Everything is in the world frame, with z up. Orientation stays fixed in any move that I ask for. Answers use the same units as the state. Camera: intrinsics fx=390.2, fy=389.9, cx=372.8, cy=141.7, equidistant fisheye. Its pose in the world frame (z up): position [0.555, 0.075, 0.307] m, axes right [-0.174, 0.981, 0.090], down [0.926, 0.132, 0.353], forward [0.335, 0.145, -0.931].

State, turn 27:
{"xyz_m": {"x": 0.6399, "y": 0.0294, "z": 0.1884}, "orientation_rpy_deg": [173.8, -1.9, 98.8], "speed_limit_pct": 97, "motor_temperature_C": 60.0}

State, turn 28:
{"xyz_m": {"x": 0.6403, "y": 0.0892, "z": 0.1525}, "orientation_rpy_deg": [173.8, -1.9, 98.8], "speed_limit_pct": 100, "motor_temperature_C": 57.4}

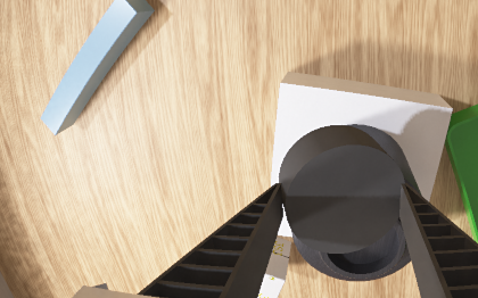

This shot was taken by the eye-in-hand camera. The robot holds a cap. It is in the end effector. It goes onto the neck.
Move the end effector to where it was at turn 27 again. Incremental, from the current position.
{"x": -0.0004, "y": -0.0598, "z": 0.0359}
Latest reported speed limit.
100%
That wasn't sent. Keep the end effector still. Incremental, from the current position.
{"x": 0.0000, "y": 0.0000, "z": 0.0000}
